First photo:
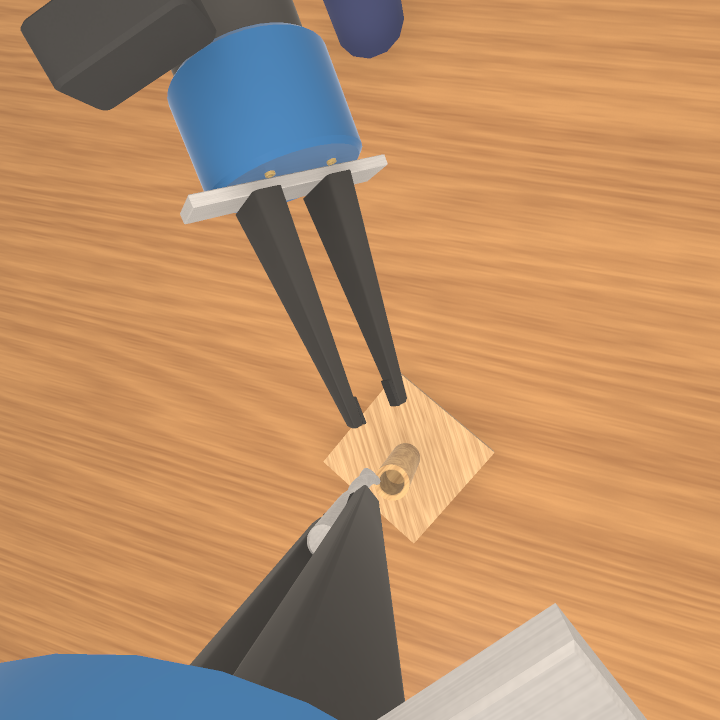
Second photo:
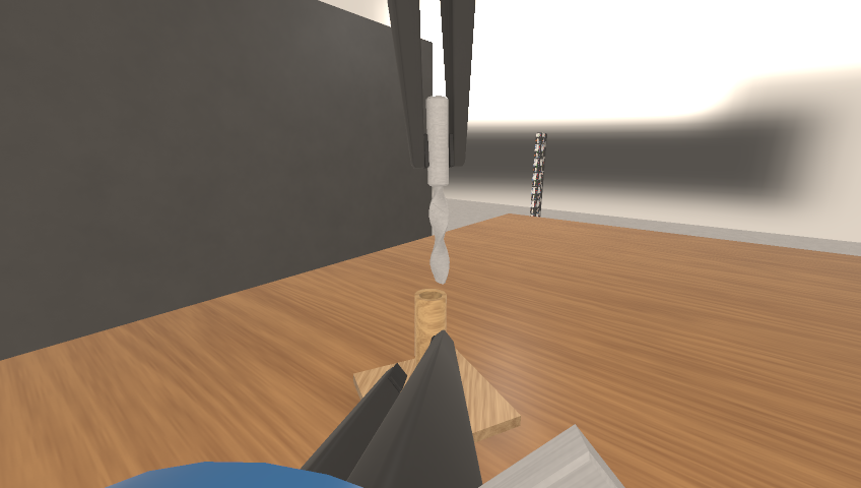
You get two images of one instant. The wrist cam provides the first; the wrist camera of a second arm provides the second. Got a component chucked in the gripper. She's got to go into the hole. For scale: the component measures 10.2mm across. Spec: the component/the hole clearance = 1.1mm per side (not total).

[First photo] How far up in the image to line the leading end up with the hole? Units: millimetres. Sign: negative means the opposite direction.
-5.4
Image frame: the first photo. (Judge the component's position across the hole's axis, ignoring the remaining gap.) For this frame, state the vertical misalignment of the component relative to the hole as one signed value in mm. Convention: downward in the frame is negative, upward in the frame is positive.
+5.4 mm
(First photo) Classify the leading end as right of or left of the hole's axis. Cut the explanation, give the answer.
Left
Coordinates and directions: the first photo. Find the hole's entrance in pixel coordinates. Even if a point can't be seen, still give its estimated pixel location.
[391, 482]
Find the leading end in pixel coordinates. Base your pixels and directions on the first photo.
[371, 476]
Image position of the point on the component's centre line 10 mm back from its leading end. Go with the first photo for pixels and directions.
[367, 481]
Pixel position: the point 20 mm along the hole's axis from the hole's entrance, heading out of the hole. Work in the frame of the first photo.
[385, 493]
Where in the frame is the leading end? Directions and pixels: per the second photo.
[440, 280]
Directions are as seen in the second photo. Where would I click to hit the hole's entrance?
[430, 294]
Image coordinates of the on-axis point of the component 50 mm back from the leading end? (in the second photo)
[438, 184]
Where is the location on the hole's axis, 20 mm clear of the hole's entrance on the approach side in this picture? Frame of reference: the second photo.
[430, 260]
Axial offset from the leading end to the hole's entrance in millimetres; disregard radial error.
11.3 mm
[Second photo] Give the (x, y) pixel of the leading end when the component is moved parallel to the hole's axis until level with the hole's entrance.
[439, 300]
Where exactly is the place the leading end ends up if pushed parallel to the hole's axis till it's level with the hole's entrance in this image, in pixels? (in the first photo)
[375, 470]
